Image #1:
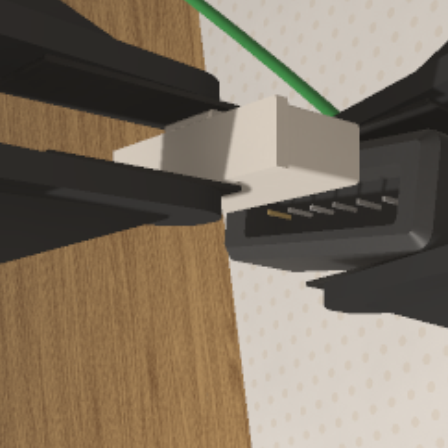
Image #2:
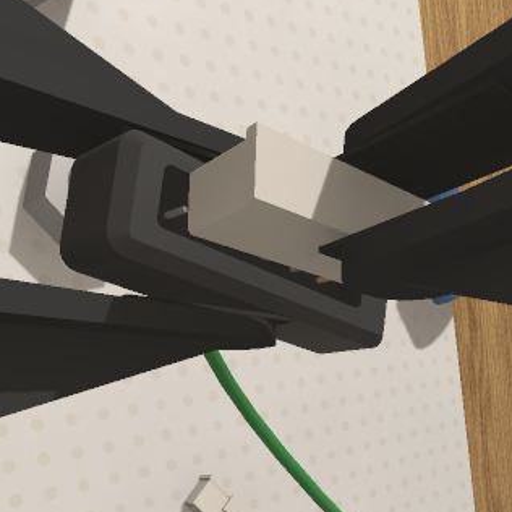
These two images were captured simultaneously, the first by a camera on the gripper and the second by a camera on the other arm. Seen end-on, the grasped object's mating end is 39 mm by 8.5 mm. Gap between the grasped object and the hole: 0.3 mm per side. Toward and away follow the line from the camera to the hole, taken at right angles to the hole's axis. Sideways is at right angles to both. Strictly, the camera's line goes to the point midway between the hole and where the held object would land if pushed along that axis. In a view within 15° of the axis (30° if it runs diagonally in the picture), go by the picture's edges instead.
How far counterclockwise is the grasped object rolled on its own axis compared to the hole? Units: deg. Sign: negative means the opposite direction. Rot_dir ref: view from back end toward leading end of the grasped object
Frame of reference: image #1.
4

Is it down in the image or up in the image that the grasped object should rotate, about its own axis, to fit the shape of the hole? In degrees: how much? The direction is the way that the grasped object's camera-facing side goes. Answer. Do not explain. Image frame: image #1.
4 degrees down

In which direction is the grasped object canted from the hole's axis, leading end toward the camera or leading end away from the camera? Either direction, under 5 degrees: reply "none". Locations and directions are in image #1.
none

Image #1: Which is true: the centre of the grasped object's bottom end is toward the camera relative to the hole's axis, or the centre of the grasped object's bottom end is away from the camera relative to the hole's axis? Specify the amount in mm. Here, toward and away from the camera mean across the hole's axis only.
0.8 mm toward

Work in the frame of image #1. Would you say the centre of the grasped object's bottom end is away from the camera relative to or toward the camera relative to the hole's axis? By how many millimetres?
0.8 mm toward

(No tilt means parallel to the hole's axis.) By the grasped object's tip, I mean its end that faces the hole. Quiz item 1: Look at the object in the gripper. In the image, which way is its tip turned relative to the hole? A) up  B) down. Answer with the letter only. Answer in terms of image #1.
A

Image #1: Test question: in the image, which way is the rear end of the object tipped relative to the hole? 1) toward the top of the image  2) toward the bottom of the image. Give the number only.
2

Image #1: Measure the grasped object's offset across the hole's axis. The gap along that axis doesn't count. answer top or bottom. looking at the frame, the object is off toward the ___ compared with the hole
top
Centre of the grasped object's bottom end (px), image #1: (273,175)
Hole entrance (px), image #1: (315,203)
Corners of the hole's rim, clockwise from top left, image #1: (248,187), (401,162), (395,224), (244,237)
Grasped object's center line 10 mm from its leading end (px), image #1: (221,164)
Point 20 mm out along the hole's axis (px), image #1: (212,176)
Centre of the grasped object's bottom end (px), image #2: (307,244)
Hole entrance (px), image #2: (274,244)
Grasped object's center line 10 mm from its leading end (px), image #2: (353,226)
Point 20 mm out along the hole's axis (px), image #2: (364,219)
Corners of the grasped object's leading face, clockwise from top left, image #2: (188,170), (401,252), (400,302), (186,234)
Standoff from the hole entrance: 9.9 mm
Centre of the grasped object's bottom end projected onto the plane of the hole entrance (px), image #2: (265,255)
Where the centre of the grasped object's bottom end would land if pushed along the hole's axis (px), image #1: (321,189)

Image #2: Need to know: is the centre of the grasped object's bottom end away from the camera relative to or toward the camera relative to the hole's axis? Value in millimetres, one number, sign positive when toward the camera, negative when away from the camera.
2.4
